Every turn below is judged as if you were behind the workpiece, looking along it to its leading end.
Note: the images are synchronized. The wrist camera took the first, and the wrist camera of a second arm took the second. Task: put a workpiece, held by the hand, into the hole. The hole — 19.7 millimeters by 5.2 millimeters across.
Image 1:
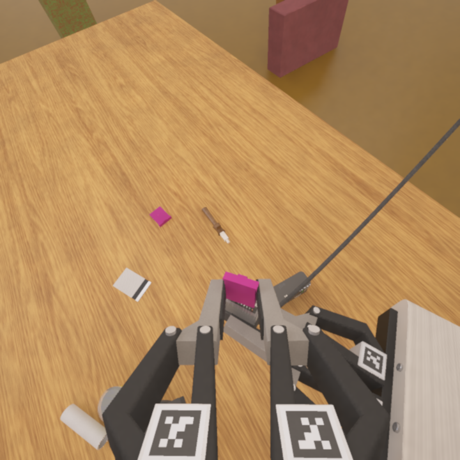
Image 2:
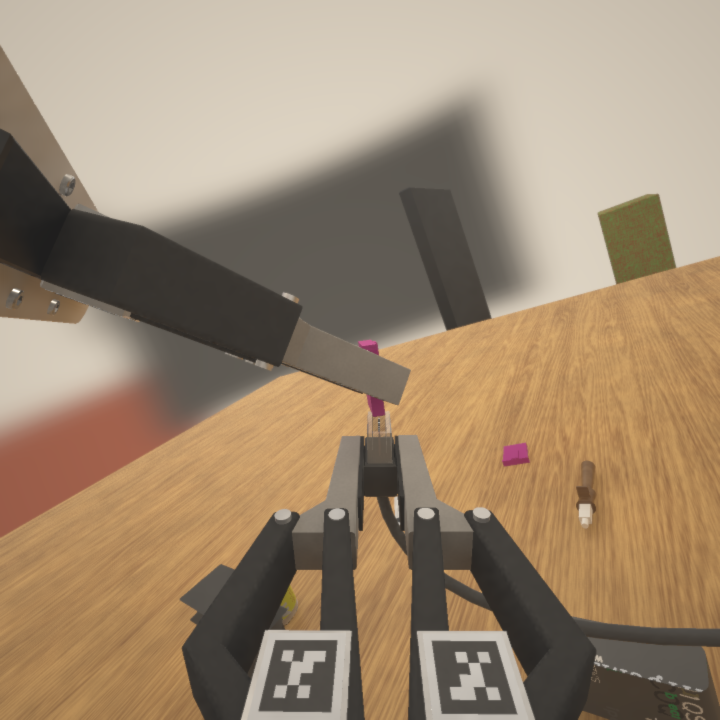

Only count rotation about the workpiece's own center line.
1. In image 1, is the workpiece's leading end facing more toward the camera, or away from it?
Away

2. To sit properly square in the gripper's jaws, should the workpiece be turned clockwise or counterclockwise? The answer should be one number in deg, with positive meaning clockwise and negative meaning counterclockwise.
-20.9
